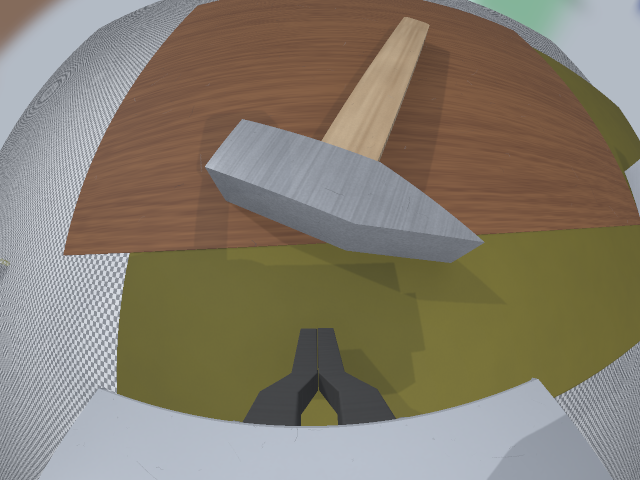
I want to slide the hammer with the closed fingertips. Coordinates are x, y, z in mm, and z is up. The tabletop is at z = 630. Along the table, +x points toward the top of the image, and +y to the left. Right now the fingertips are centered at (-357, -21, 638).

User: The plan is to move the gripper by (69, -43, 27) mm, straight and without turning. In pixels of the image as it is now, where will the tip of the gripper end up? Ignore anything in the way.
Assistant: (423, 154)

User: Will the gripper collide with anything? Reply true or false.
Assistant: true
